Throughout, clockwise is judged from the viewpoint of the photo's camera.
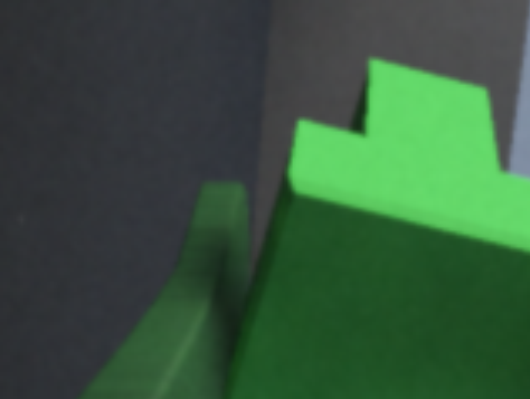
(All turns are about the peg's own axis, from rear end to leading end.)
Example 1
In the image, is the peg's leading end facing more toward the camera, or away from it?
Away

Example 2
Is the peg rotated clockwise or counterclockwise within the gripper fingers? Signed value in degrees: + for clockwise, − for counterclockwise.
16.8
